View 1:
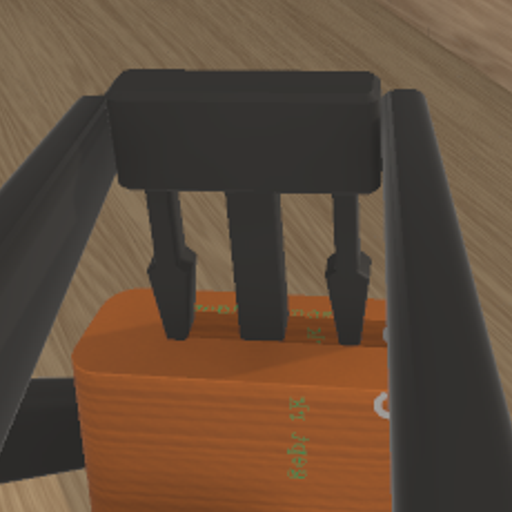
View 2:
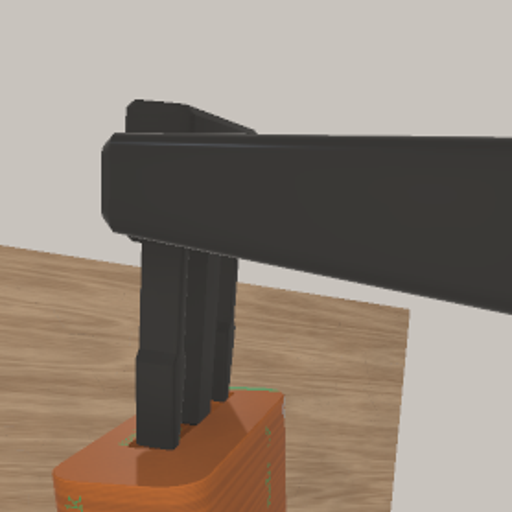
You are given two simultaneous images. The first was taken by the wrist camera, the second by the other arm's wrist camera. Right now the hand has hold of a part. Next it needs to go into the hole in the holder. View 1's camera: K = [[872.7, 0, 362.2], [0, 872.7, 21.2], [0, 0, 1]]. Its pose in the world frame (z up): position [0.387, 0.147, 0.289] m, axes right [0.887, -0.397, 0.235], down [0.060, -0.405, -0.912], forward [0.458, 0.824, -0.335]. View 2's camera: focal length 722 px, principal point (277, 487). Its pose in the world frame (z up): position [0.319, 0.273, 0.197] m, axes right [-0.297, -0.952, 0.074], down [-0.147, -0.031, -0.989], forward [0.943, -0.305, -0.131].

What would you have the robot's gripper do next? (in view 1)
Swing the part's back end 7° further from the camera, pivoting on its leading end. Shift the part 3.3 mm to the right. Then guide it straight in.
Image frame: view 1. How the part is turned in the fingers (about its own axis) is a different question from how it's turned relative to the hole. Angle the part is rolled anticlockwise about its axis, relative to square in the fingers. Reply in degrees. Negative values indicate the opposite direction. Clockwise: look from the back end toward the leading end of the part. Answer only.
-4
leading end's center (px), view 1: (265, 329)
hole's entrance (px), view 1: (285, 328)
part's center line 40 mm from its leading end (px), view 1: (246, 116)
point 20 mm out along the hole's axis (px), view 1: (280, 220)
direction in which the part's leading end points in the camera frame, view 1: [0.02, 0.92, 0.40]
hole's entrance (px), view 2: (187, 416)
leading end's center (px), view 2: (187, 418)
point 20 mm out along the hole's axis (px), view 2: (179, 298)
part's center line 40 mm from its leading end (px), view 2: (201, 161)
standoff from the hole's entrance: 0.5 mm
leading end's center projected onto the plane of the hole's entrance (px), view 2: (187, 421)
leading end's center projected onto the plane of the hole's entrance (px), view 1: (265, 332)
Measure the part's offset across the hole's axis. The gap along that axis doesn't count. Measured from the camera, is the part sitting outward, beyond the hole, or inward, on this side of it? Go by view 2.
Inward
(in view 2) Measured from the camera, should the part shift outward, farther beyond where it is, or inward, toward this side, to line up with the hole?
Outward
